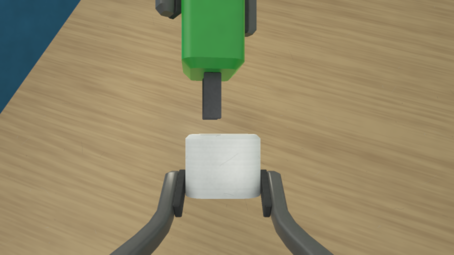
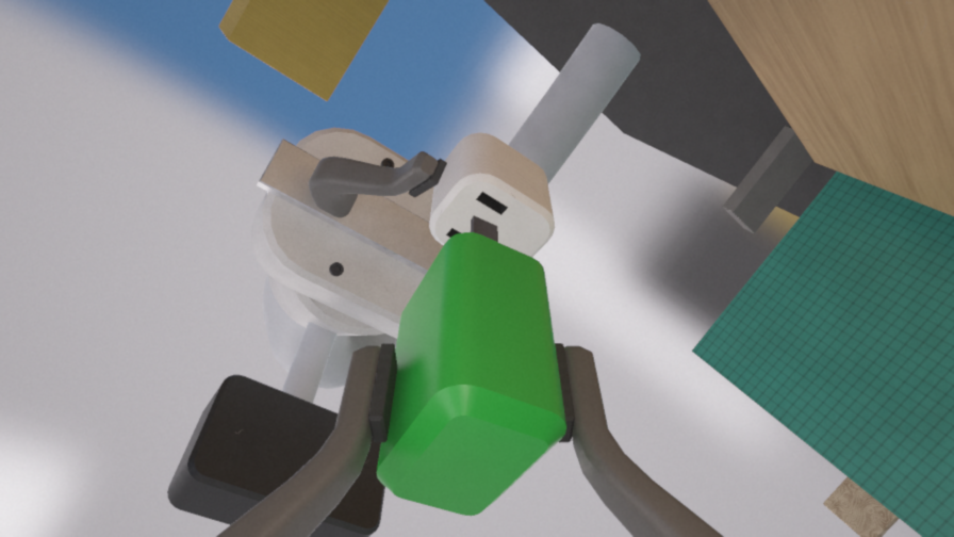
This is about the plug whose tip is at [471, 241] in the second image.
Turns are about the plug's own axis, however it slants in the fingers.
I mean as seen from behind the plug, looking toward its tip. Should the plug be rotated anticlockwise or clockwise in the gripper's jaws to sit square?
anticlockwise
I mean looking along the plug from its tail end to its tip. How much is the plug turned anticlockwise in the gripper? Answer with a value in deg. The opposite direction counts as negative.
-28.3
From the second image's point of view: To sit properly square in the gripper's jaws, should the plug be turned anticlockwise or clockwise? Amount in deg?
anticlockwise, 28.3 degrees
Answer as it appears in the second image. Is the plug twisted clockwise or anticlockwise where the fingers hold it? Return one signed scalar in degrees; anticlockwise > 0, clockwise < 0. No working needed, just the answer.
-28.3
